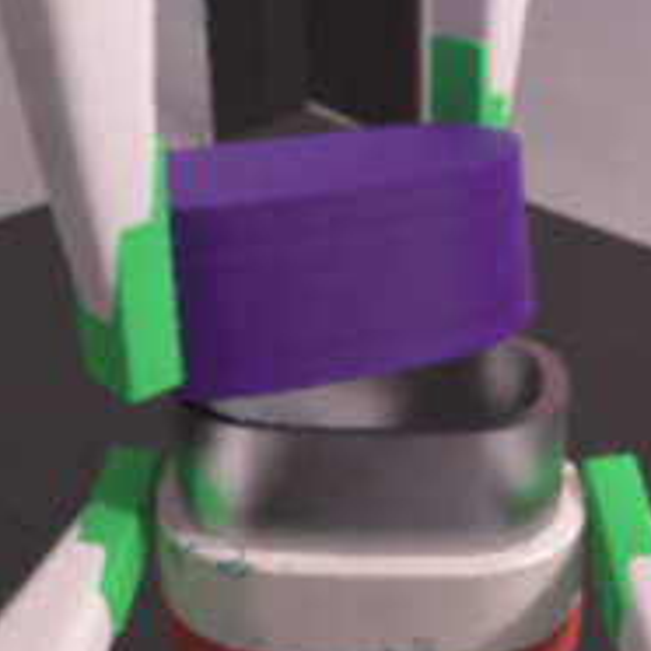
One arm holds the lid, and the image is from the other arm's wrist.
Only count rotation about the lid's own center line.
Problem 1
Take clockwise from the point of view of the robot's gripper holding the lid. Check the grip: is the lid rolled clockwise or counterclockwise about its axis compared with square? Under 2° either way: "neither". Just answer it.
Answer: clockwise
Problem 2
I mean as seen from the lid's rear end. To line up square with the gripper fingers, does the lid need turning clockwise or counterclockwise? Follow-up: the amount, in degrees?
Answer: counterclockwise, 30°
